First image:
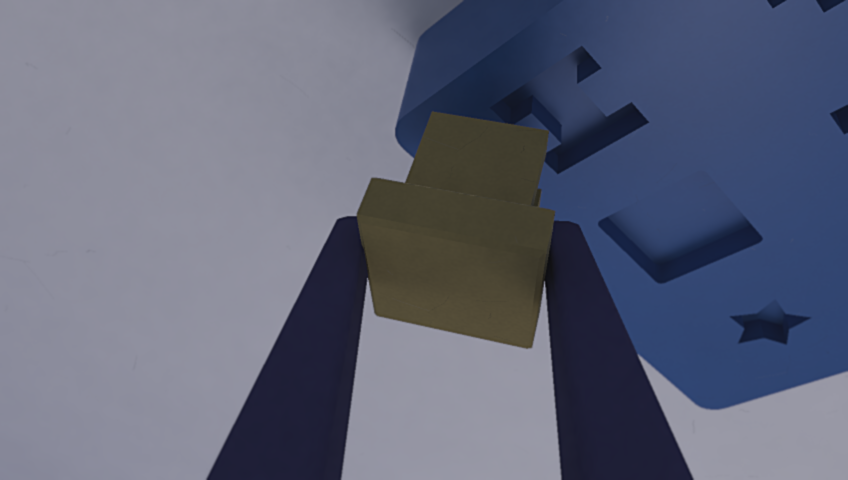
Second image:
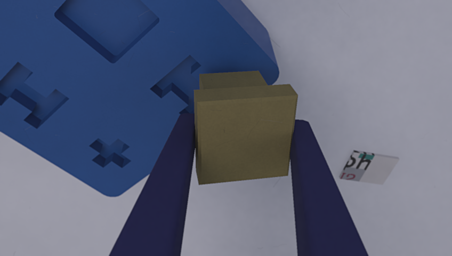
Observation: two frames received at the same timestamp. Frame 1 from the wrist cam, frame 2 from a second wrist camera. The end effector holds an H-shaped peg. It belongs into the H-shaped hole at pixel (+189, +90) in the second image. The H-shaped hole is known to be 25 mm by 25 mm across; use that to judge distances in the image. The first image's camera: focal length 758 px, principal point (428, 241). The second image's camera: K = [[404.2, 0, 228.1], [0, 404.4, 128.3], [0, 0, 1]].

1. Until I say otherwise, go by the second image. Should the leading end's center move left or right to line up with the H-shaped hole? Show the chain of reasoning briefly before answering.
Leading end at (228, 99), H-shaped hole at (189, 90)
Gap along the axis ≈ 13.1 mm
Pushed straight in, it lands at (227, 82)
Its miss has a component of 37.8 px right
Scale that way ≈ 2.25 px/mm
Offset = 37.8 / 2.25 = 16.8 mm
Answer: left

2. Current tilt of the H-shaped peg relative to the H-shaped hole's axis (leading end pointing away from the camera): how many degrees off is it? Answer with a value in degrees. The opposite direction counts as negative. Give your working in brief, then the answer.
Leading end at (228, 99)
30 mm back along its center line: (244, 137)
If it were straight, that would be at (232, 145)
The difference has a component of 7.6 px closer to the camera
At about 2.14 px/mm, that's 7.6 / 2.14 = 3.6 mm
Its rear end leans asin(3.6 / 30) = 7° that way, so its leading end points farther from the camera
Answer: 7

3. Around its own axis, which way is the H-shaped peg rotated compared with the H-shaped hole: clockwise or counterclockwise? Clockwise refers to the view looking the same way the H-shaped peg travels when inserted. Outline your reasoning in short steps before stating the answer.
Across its leading end, its midline runs from (199, 101) to (256, 97)
Matched to the H-shaped hole, that would run from (207, 118) to (250, 79)
So it's rolled about 43° clockwise
Answer: clockwise

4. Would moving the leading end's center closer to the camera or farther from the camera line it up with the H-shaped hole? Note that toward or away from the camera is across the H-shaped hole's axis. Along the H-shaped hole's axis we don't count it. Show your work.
The second image: leading end at (228, 99), H-shaped hole at (189, 90)
The first image: leading end at (488, 161), H-shaped hole at (568, 114)
Let g be the gap along the axis, d the offset away from the second image's camera, and s the offset to the right in the second image
s ≈ 16.8 mm
In the second image it looks 2.7 mm out along the axis: 0.54 g + 0.84 d - 0.07 s = 2.7
In the first image it looks 9.5 mm out along the axis: 0.6 g - 0.8 d - 0.08 s = 9.5
Solving: g = 13.0 mm, d = -3.8 mm
Answer: farther

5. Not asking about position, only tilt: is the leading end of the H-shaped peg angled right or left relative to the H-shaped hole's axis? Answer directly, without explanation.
left

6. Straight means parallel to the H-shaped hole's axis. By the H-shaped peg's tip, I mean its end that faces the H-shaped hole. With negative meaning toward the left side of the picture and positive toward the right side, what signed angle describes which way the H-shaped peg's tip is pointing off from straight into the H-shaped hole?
-8°
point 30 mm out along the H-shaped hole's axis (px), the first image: (568, 208)
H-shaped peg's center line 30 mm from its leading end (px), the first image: (454, 273)
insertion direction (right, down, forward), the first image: [0.13, -0.72, 0.68]
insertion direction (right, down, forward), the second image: [-0.05, -0.62, 0.79]
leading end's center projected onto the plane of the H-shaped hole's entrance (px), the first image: (492, 124)

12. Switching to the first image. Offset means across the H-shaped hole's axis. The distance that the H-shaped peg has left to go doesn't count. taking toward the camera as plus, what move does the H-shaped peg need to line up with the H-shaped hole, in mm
+3.5 mm

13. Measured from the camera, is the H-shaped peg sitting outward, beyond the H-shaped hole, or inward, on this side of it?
Outward
